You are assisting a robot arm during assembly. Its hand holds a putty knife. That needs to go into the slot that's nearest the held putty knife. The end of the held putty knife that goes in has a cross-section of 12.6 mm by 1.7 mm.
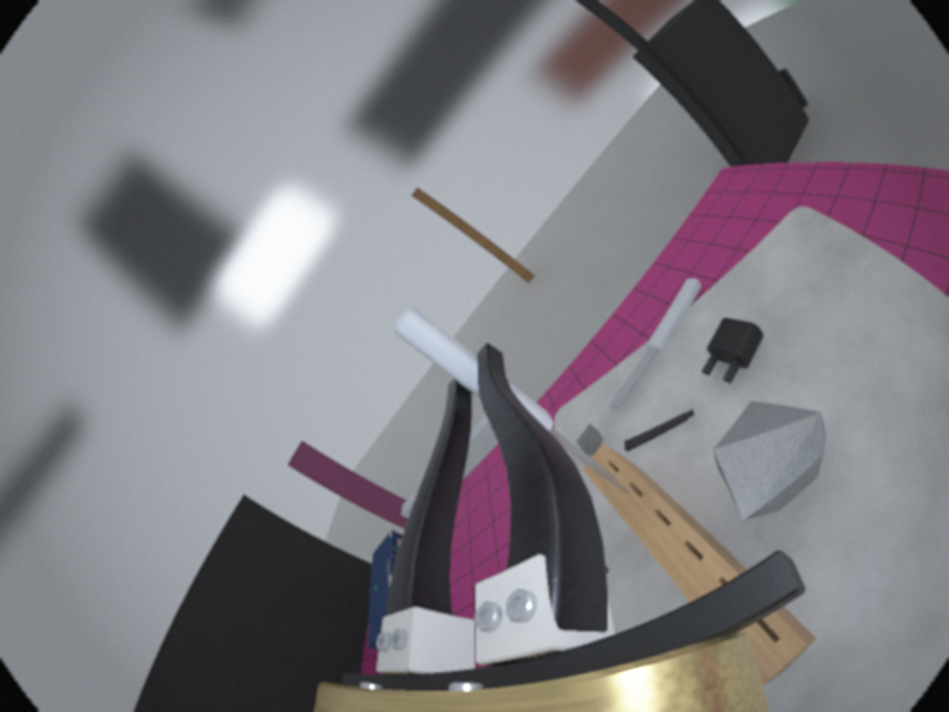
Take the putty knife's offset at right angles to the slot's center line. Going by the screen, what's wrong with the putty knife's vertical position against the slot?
It's low
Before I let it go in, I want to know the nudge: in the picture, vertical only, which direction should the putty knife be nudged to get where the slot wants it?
Up
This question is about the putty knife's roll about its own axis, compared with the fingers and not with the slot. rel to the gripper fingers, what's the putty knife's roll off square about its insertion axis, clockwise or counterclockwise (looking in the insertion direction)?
counterclockwise
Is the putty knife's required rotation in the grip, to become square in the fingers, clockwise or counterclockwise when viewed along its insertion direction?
Clockwise
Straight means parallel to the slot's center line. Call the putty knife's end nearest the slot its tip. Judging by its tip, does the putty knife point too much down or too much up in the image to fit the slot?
down
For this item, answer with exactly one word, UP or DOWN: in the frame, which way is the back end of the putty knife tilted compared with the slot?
UP
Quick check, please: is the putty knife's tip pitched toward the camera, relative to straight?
Yes
